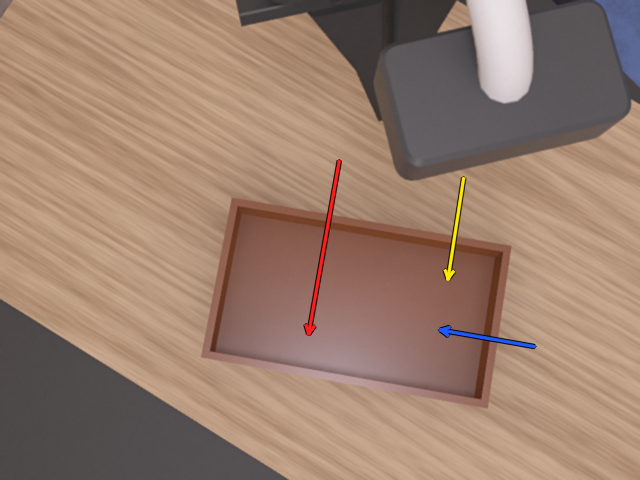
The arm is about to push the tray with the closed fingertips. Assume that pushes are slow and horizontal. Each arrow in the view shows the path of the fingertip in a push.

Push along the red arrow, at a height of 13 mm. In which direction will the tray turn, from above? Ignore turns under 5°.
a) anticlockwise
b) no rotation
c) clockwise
a
